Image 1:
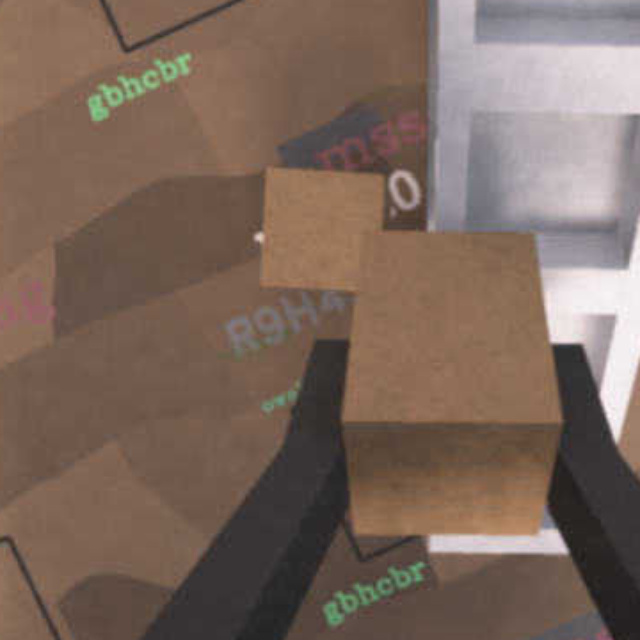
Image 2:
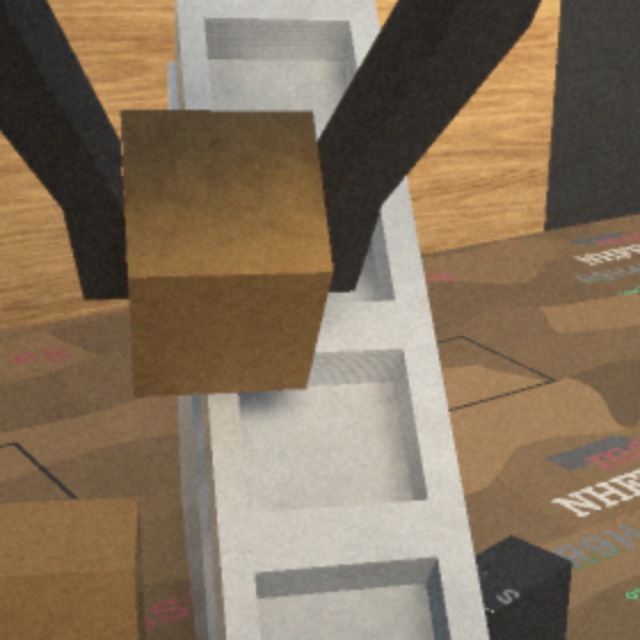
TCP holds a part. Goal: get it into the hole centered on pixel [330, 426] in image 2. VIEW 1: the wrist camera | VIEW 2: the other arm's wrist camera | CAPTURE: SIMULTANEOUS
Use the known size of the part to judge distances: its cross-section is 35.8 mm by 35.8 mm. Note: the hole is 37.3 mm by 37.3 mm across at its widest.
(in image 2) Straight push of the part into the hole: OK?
Not yet. Tilt the part's back end 4.3 degrees away from the camera, pivoting on its leading end. Shift the part 26.9 mm right and 21.5 mm toward the camera. Then push it straight in.
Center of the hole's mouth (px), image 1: (531, 369)
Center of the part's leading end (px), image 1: (446, 294)
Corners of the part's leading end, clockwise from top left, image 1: (362, 230), (534, 232), (518, 349), (370, 348)
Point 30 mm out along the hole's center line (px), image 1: (544, 464)
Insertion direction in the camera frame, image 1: [0.00, -0.65, 0.76]
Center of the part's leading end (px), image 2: (215, 318)
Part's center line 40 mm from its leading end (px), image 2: (223, 219)
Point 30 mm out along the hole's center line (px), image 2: (345, 354)
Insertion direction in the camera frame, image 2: [-0.20, 0.51, 0.84]
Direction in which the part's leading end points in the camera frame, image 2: [-0.22, 0.44, 0.87]
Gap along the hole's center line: 3.3 mm
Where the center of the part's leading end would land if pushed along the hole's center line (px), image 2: (215, 326)
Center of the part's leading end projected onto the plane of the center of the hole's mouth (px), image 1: (446, 285)
